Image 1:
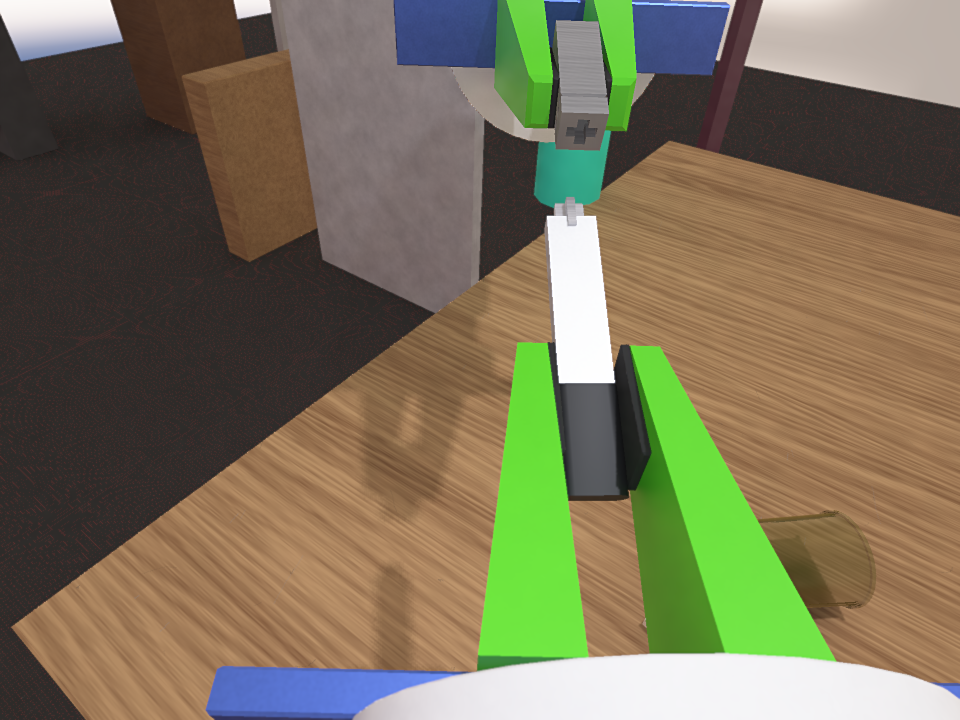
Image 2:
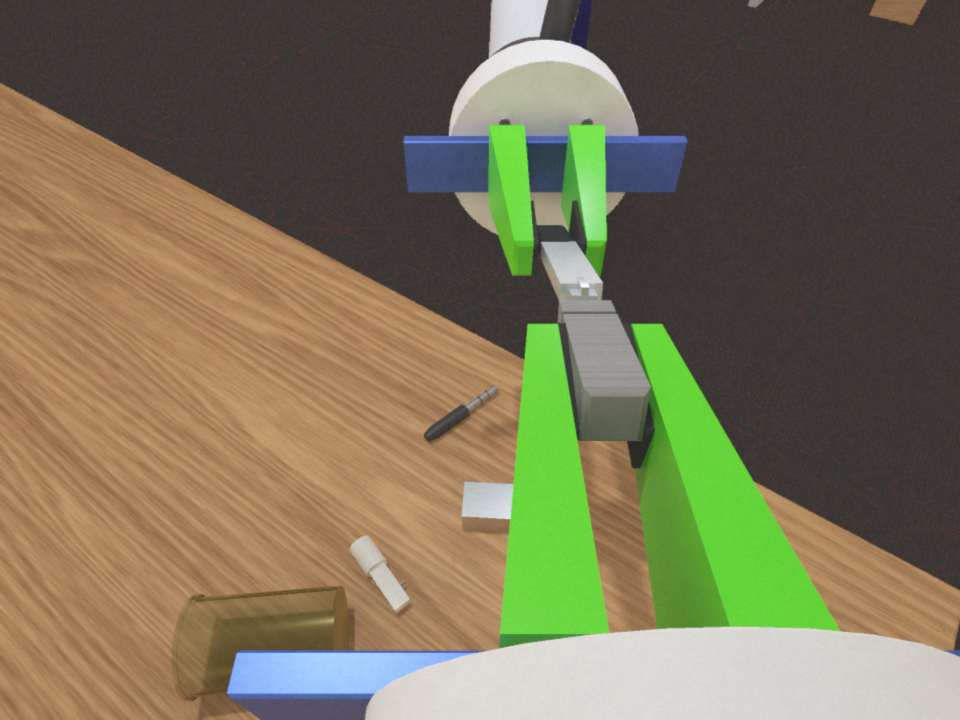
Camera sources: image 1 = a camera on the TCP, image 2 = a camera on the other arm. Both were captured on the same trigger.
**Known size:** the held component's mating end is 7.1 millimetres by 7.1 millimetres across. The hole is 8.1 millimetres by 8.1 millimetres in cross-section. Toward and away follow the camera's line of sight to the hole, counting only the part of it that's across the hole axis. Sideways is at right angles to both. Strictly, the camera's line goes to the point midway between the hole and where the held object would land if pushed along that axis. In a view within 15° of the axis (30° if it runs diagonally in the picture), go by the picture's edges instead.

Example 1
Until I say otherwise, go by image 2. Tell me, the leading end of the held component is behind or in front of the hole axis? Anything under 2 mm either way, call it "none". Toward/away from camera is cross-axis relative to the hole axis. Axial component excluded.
Behind
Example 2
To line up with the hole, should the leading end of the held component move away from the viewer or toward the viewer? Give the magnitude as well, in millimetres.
4.8 mm toward
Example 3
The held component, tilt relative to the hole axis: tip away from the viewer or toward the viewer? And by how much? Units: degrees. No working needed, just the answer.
2.4° toward
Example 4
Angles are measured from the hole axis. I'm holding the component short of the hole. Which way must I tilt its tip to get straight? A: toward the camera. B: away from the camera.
B
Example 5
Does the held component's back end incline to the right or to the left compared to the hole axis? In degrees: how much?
3.0° left
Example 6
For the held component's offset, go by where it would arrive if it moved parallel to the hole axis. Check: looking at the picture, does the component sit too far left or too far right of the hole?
Too far right
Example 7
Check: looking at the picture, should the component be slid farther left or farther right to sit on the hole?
Farther left
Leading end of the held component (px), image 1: [568, 206]
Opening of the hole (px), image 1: [581, 132]
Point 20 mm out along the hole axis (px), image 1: [586, 187]
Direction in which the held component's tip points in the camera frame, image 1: [-0.01, -0.91, 0.42]
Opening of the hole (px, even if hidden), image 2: [582, 323]
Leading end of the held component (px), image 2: [584, 298]
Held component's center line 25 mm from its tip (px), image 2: [569, 271]
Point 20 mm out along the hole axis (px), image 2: [572, 291]
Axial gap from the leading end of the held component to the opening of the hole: 23.0 mm
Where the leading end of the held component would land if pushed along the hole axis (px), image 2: [598, 336]
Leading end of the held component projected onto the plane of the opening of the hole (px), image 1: [564, 142]
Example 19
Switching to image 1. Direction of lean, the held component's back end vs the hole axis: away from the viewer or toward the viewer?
Away
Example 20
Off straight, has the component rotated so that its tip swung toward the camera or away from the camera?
Toward the camera
